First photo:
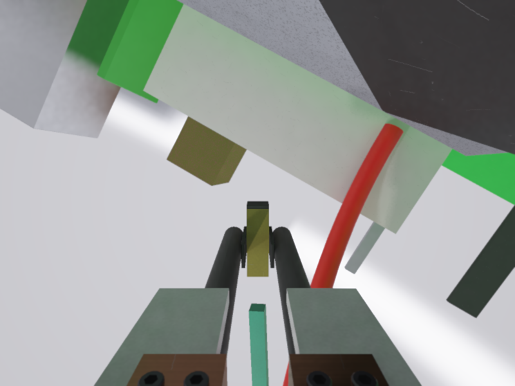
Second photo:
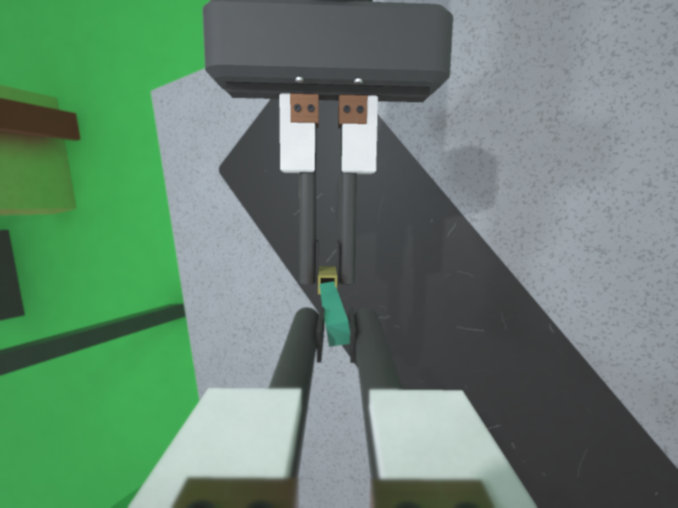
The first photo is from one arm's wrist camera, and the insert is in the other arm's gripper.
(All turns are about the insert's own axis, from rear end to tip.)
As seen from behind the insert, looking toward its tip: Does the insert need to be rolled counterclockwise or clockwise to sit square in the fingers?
Clockwise
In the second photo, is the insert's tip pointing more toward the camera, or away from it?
Away
